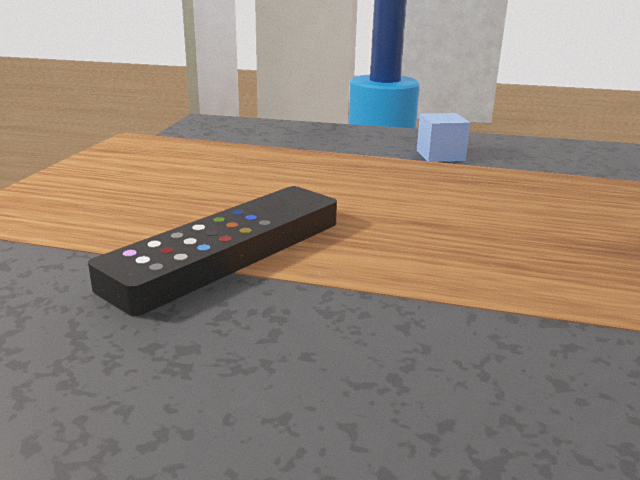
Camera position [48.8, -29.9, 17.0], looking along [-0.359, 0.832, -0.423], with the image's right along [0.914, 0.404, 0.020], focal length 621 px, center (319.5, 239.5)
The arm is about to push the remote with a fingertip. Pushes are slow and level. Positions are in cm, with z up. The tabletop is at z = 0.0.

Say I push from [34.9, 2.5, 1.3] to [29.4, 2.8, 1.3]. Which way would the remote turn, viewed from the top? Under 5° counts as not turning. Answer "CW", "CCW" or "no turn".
CCW

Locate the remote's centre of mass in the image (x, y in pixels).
[227, 240]
